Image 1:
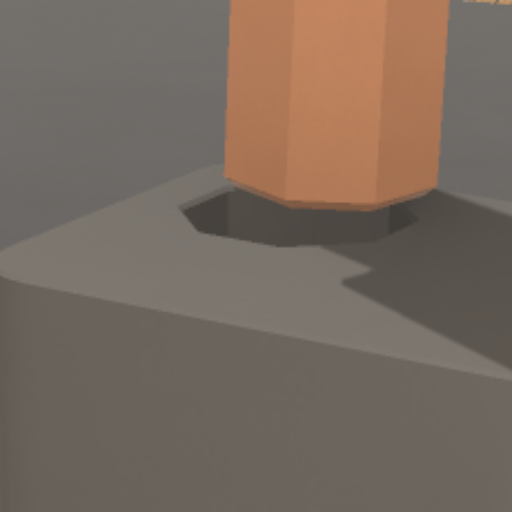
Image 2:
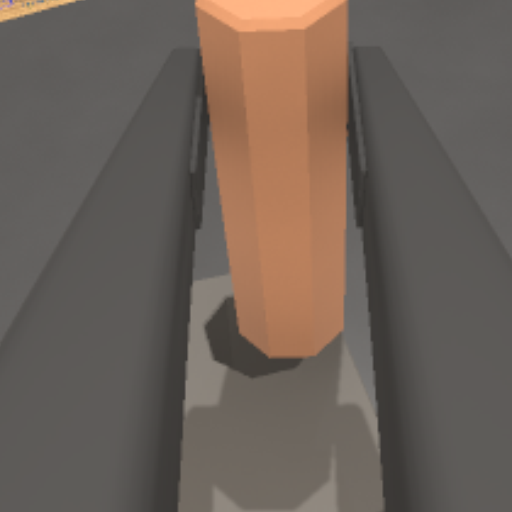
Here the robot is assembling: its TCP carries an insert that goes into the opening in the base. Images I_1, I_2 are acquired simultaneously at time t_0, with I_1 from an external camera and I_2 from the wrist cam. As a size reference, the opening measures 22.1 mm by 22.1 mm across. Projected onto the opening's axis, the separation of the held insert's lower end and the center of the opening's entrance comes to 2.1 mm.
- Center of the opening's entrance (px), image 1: (297, 213)
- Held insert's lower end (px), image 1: (330, 178)
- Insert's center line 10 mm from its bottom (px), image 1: (334, 84)
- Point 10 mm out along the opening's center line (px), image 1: (299, 116)
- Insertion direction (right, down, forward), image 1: [-0.02, 0.93, 0.37]
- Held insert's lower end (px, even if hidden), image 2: (291, 316)
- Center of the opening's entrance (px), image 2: (259, 330)
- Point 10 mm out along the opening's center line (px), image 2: (258, 302)
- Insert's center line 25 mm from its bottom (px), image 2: (287, 247)
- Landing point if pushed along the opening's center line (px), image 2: (291, 322)
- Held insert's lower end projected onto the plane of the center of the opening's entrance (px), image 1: (329, 197)

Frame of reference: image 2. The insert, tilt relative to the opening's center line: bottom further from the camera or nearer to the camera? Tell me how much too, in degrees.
3.7 deg further

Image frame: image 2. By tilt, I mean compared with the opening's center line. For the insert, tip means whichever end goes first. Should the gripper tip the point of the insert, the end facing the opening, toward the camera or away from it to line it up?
Toward the camera

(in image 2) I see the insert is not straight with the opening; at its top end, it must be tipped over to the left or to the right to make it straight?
It must be tipped to the right.

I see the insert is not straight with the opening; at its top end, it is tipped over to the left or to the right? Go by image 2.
It is tipped to the left.

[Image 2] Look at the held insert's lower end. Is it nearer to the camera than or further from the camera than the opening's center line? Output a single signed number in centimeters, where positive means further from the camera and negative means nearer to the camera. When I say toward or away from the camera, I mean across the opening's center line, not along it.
0.20

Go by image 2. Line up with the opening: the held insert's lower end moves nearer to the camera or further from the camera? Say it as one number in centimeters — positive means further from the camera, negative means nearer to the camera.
-0.20

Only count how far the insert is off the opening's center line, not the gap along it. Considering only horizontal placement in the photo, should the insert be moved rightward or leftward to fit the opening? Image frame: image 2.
It should be moved leftward.

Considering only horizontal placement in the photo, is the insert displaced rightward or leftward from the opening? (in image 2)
It's displaced rightward.

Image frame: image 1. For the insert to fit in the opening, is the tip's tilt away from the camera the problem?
Yes
